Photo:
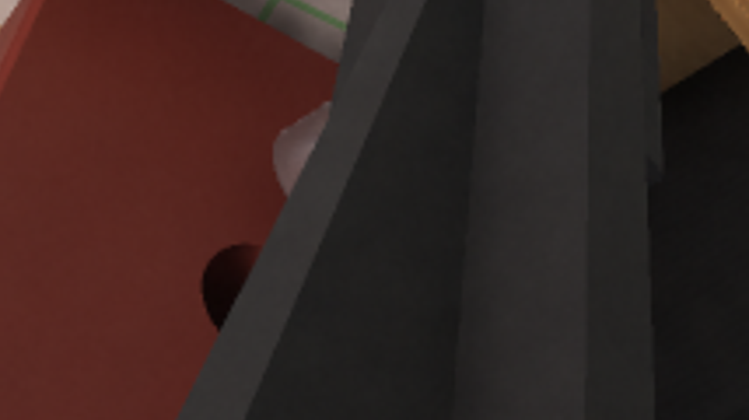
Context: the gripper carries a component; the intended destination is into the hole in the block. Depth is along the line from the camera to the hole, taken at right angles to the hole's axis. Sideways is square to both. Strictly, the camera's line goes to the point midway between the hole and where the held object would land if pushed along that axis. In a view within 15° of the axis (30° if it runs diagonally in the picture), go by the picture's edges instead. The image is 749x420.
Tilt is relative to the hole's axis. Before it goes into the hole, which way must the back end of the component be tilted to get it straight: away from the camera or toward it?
The back end must be tilted 18° toward the camera.
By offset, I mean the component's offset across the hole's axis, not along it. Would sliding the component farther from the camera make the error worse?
Yes
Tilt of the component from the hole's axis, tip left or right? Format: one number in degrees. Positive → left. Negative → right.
17
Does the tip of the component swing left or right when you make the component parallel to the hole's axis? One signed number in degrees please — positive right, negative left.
17
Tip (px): (308,185)
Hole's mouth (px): (263,303)
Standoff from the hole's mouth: 2 mm
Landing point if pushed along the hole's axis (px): (296,199)
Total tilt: 24°
